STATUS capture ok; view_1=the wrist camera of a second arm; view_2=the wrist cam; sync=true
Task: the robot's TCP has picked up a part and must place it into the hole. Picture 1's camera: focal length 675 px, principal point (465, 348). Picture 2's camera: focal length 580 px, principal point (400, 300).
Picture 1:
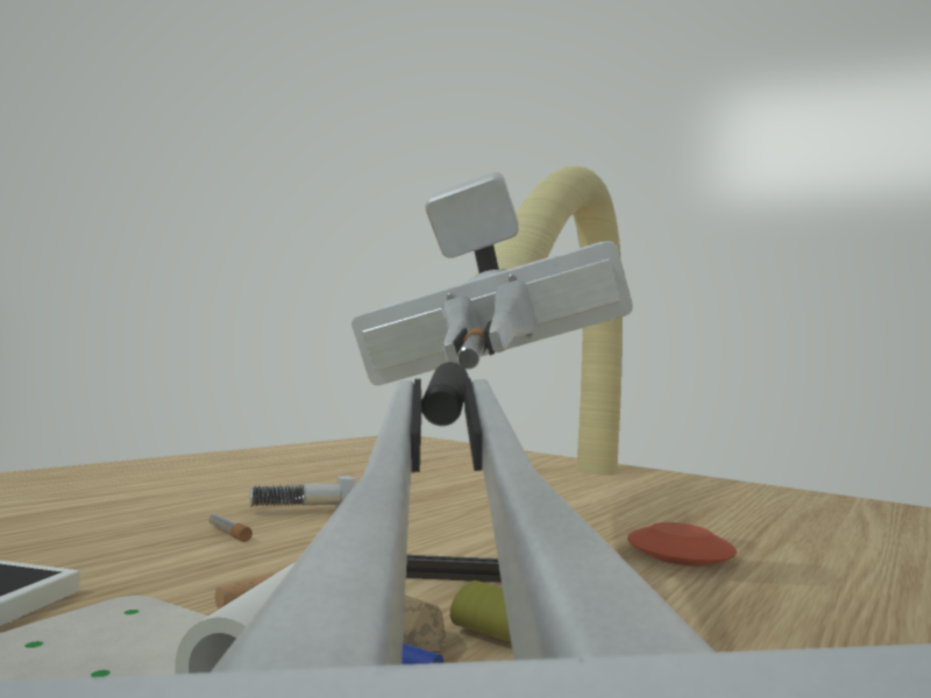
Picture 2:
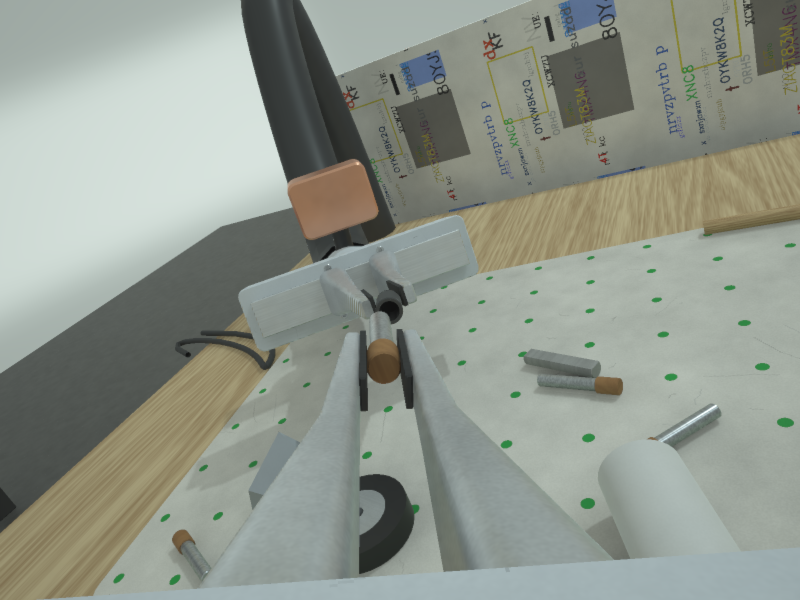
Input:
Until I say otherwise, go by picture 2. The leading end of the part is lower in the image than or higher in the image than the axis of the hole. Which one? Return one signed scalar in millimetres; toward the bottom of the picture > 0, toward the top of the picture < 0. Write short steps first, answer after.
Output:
Tip at (379, 321), hole at (389, 311)
Gap along the axis ≈ 20.2 mm
Pushed straight in, it lands at (379, 312)
Its miss has a component of 0.9 px toward the bottom of the picture
Scale that way ≈ 2.62 px/mm
Offset = 0.9 / 2.62 = 0.3 mm
Answer: 0.3
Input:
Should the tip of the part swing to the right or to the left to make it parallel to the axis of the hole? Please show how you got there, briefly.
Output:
Tip at (379, 321)
30 mm back along its center line: (382, 348)
If it were straight, that would be at (379, 338)
The difference has a component of 3.2 px to the right
At about 3.43 px/mm, that's 3.2 / 3.43 = 0.9 mm
Its rear end leans asin(0.9 / 30) = 2° that way, so its tip points to the left
Answer: Right
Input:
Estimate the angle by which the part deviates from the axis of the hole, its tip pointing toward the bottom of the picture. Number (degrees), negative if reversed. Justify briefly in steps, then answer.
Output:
Tip at (379, 321)
30 mm back along its center line: (382, 348)
If it were straight, that would be at (379, 338)
The difference has a component of 10.1 px toward the bottom of the picture
At about 3.37 px/mm, that's 10.1 / 3.37 = 3.0 mm
Its rear end leans asin(3.0 / 30) = 6° that way, so its tip points toward the top of the picture
Answer: -6
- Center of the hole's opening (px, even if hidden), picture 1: (450, 379)
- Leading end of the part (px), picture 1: (468, 358)
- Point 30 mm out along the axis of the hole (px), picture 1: (459, 353)
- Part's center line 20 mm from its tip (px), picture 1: (472, 349)
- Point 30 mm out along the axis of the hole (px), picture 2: (390, 325)
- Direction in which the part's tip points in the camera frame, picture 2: [-0.06, -0.23, 0.97]
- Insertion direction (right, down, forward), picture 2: [-0.03, -0.14, 0.99]
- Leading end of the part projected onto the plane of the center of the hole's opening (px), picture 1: (463, 376)
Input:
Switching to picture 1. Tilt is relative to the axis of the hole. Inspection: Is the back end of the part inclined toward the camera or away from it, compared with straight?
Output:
The back end is inclined 6° away from the camera.
